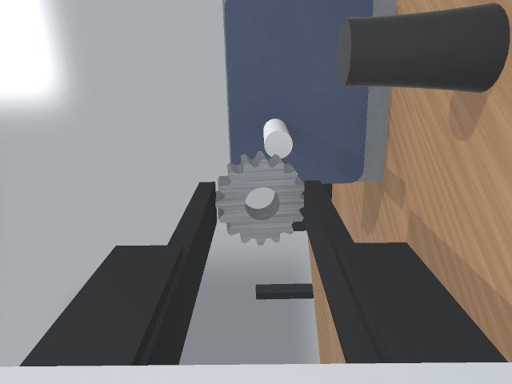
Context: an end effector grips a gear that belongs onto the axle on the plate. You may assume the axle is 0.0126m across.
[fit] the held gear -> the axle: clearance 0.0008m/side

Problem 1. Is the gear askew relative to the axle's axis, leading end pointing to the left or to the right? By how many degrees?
left, 7 degrees
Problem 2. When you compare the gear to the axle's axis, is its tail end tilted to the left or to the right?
right
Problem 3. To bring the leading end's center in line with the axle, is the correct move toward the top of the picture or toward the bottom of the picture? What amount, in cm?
up, 1.92 cm
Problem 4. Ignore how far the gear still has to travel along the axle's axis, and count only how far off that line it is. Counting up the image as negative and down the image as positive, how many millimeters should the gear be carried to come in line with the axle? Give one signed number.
-19.2 mm
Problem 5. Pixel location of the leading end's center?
(258, 193)
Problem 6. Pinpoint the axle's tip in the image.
(278, 144)
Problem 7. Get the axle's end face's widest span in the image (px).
28 px
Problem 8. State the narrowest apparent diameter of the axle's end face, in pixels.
28 px
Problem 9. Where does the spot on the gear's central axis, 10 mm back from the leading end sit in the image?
(261, 201)
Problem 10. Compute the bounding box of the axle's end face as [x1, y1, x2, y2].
[264, 130, 292, 158]
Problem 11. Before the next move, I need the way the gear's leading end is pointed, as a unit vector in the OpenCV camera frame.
[-0.11, -0.33, 0.94]
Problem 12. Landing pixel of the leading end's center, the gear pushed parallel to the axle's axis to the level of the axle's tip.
(258, 186)
